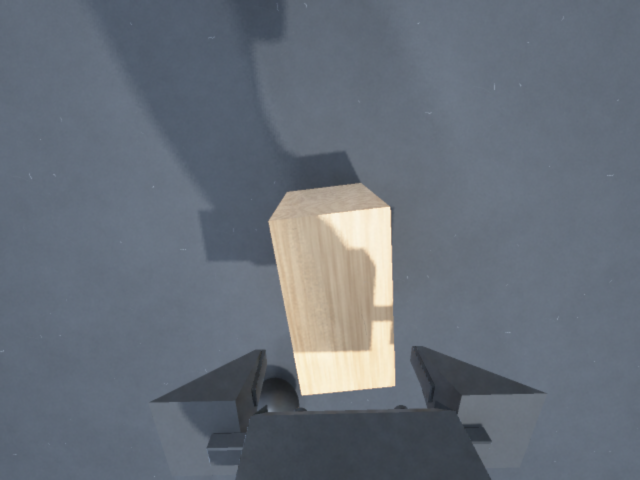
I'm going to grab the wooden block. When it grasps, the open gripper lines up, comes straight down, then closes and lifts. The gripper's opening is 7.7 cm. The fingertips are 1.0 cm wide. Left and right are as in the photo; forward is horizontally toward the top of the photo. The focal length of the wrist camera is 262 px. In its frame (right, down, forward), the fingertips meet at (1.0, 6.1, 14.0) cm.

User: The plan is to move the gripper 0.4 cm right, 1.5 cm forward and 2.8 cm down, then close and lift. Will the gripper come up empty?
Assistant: No.

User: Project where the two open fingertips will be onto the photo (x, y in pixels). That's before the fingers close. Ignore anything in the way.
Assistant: (279, 301) and (404, 299)

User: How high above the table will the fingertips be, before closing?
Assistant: 7.8 cm

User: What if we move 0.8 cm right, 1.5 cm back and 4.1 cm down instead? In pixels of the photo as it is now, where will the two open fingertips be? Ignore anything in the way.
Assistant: (289, 329) and (399, 326)

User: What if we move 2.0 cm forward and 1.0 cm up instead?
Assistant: (259, 339) and (423, 335)
